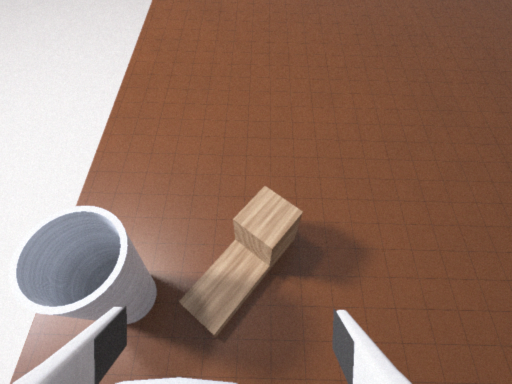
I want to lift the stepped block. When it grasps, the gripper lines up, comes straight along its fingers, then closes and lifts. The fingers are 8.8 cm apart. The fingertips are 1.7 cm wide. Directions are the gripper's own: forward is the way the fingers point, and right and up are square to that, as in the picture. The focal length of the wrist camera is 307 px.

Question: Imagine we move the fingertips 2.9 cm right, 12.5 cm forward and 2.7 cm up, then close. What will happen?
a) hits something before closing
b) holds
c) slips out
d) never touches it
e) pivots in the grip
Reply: b
